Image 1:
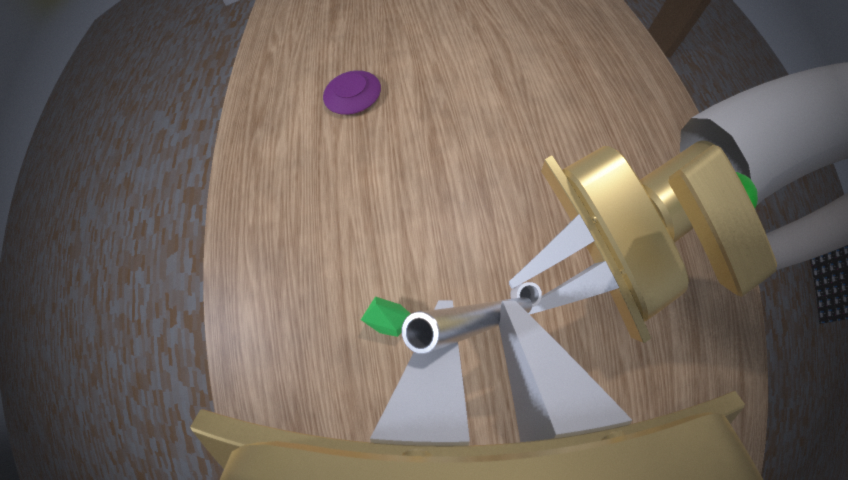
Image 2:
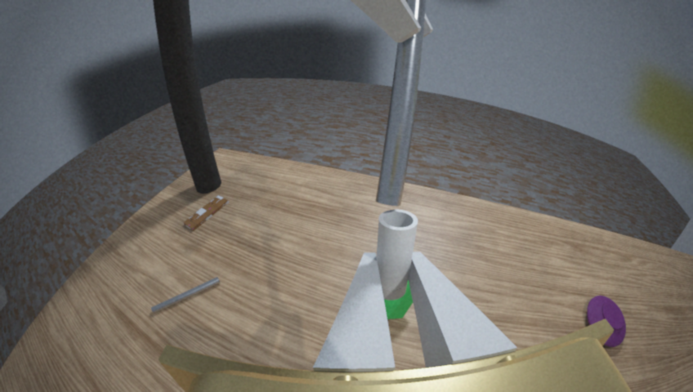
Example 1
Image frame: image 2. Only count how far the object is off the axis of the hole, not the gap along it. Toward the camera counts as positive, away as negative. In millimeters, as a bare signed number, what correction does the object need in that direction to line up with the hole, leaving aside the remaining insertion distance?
4.9

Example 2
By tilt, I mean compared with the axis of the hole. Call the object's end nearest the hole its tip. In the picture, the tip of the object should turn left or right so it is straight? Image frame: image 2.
right

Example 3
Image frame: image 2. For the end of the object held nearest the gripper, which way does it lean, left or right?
right

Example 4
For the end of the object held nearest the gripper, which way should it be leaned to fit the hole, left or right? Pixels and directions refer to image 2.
left

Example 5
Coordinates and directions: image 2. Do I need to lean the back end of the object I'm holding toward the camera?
Yes.

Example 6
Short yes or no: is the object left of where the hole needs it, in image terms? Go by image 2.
Yes
